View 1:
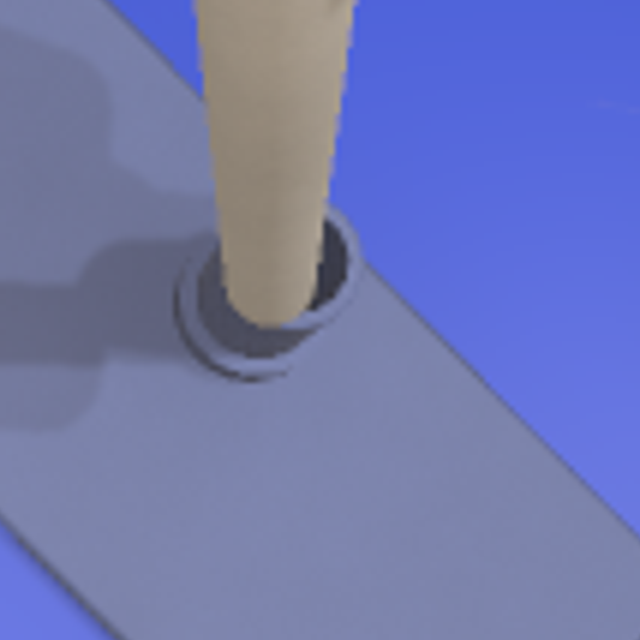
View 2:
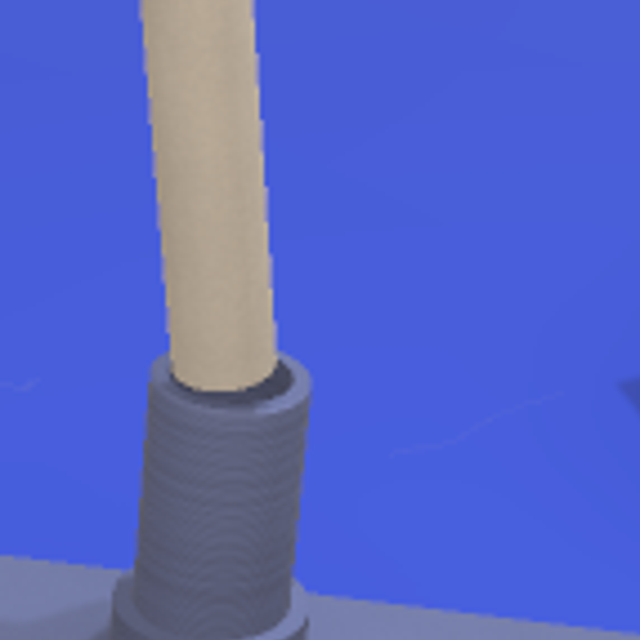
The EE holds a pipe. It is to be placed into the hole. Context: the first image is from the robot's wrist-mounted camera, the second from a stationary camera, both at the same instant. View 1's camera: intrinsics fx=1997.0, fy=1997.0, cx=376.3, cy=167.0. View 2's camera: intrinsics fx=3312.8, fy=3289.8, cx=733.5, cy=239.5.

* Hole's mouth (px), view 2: (231, 374)
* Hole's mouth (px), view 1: (295, 259)
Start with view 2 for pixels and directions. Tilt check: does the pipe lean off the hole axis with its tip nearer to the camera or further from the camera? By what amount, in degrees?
6° further
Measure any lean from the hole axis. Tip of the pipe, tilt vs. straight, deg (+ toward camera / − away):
-6°
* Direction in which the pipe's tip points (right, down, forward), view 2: [-0.01, 0.86, 0.51]
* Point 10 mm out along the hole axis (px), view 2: (239, 283)
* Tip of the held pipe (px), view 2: (224, 363)
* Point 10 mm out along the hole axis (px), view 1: (312, 242)
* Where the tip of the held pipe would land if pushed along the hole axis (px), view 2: (221, 396)
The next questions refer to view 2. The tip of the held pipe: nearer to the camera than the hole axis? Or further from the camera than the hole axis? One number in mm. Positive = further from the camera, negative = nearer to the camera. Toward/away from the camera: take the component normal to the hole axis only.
-5
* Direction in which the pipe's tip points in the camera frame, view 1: [-0.05, 0.23, 0.97]
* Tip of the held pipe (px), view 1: (270, 281)
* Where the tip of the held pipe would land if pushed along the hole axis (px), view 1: (264, 286)
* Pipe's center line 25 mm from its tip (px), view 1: (271, 236)
